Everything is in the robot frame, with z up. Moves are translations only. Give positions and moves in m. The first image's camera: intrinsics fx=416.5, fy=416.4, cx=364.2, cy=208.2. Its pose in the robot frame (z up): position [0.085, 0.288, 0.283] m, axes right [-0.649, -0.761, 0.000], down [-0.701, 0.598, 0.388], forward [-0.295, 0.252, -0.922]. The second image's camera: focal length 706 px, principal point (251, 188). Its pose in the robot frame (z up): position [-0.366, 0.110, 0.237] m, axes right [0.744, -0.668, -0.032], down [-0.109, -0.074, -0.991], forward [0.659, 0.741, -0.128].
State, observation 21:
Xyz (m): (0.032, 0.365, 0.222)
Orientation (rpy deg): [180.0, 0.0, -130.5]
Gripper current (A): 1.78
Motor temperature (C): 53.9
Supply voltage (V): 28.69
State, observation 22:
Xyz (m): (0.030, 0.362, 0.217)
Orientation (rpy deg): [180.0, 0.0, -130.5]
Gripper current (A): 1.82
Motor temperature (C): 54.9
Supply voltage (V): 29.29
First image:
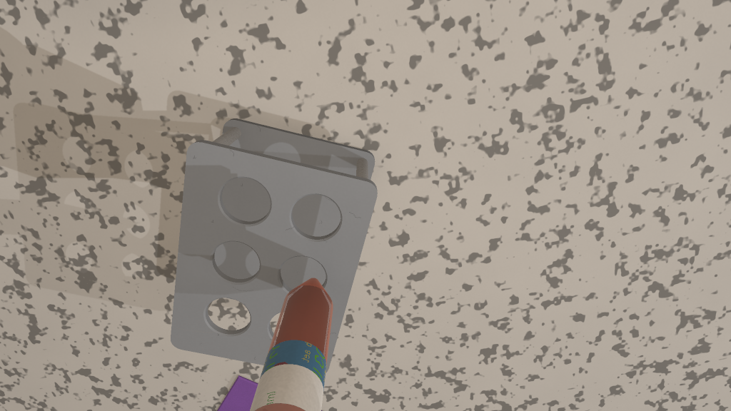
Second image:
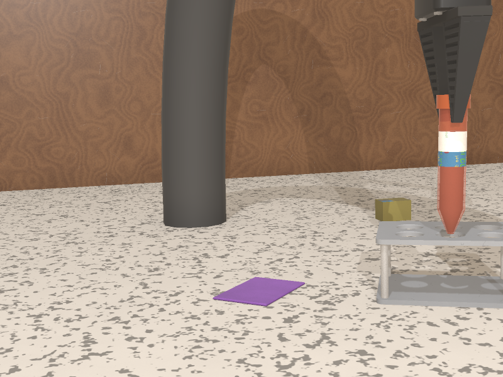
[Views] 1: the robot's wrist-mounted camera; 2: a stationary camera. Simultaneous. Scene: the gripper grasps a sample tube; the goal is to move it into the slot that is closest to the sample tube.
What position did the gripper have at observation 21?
(0.032, 0.365, 0.222)
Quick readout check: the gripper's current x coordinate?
0.030 m
